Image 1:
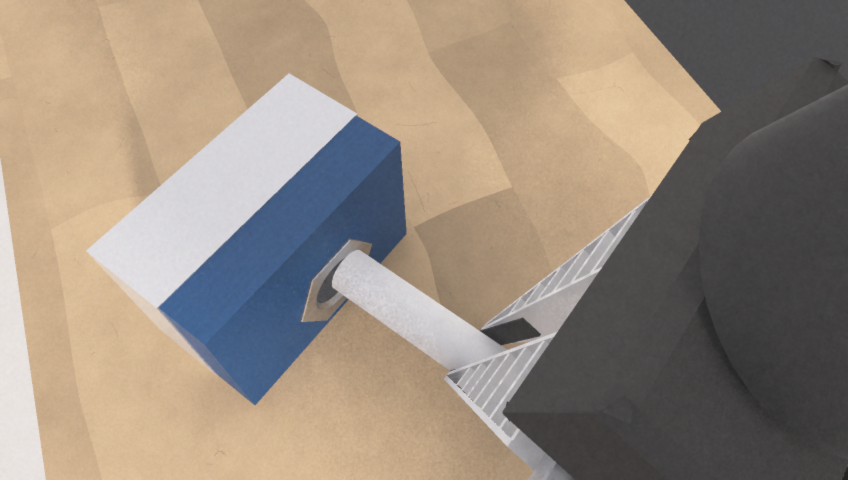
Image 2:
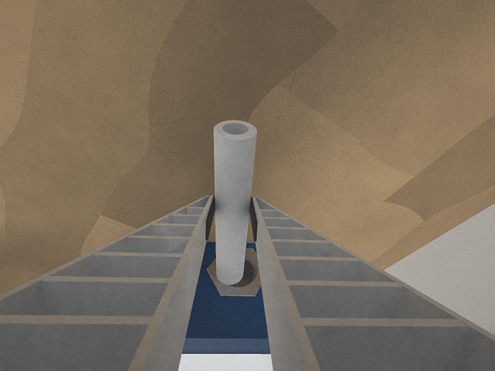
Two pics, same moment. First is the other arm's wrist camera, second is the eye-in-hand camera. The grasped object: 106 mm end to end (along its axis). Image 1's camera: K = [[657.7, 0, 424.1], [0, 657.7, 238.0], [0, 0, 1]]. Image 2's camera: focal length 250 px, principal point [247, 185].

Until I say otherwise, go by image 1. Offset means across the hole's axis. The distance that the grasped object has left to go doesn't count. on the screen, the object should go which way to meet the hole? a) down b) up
a

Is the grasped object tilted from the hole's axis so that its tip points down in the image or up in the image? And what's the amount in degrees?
0°

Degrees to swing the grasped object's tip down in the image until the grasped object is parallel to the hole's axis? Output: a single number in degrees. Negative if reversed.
0
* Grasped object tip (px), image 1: [347, 269]
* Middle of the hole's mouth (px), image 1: [338, 282]
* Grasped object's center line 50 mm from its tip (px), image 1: [447, 338]
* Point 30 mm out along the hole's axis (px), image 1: [396, 323]
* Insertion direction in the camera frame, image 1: [-0.80, -0.51, 0.31]
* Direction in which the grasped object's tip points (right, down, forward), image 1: [-0.80, -0.51, 0.31]
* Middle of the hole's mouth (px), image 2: [238, 269]
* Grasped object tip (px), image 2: [229, 272]
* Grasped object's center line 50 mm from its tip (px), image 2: [231, 221]
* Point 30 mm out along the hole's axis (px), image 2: [240, 241]
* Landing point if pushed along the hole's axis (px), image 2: [229, 272]
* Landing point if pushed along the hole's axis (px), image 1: [346, 269]
